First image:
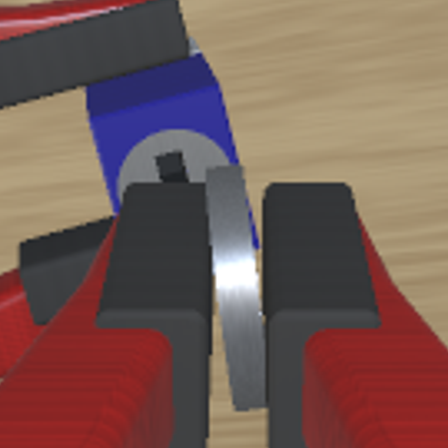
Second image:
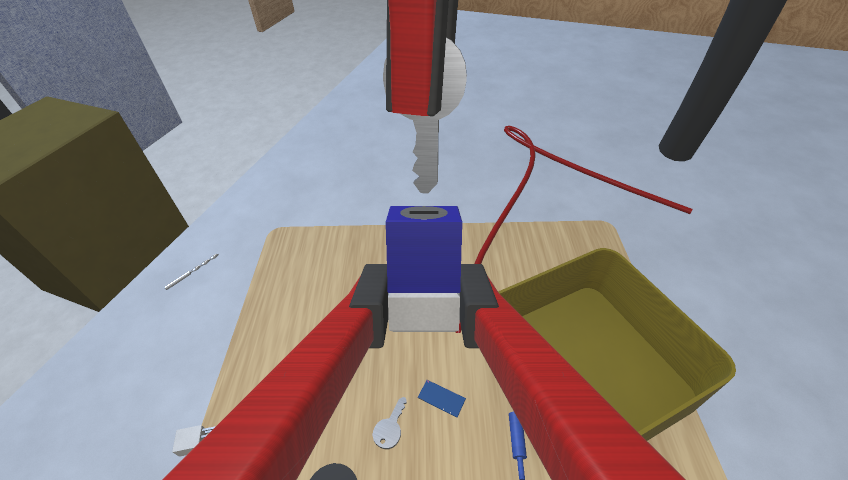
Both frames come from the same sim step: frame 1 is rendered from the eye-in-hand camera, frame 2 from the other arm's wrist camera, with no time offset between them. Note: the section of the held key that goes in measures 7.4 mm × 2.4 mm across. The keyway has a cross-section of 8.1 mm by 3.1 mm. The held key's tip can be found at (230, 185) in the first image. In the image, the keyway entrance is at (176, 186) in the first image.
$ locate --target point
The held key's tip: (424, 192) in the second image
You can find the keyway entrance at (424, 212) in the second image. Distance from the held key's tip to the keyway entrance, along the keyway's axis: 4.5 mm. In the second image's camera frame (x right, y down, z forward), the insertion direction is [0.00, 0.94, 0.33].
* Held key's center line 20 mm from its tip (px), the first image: (235, 245)
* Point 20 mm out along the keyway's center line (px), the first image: (192, 239)
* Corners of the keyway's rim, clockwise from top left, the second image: (409, 211), (438, 211), (438, 214), (409, 214)
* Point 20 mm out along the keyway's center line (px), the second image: (424, 139)
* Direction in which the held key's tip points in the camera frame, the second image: [0.00, 0.91, 0.42]
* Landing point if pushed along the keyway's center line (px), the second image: (424, 207)
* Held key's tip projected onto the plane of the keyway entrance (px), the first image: (225, 174)
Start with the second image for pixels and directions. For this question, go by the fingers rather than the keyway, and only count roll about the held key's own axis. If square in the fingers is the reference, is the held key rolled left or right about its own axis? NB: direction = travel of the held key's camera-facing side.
Right
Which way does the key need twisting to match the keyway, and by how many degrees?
Counterclockwise, 7°
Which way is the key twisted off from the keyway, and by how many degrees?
Clockwise, 7°
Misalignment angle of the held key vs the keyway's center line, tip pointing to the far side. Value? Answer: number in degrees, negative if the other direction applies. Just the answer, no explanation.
6
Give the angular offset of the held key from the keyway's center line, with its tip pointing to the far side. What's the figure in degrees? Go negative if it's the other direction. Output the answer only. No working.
6
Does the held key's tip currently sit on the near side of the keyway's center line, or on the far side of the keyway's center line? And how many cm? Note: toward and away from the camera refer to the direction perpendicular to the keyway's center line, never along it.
0.58 cm to the far side
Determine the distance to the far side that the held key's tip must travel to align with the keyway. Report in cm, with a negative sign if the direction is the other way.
-0.58
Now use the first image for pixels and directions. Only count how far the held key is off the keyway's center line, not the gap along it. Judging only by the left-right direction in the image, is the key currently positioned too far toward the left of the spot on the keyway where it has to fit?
No
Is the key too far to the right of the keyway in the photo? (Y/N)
Y
